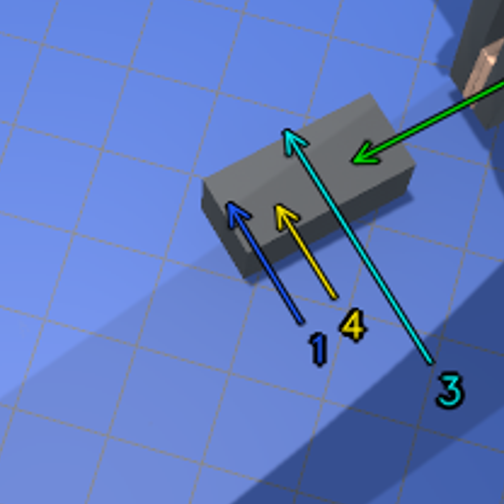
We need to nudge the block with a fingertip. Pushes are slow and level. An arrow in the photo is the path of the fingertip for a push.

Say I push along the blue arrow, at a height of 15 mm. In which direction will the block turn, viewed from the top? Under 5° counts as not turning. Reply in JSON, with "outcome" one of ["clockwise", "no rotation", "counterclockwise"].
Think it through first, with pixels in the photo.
The push goes from (301, 322) to (230, 205).
In the photo, it goes mostly up.
The center of mass is at (306, 186). Projected to the push's height, it's at (307, 179).
The push's line passes left of the center of mass.
Pushing up, left of the center of mass, turns it clockwise.
Answer: {"outcome": "clockwise"}
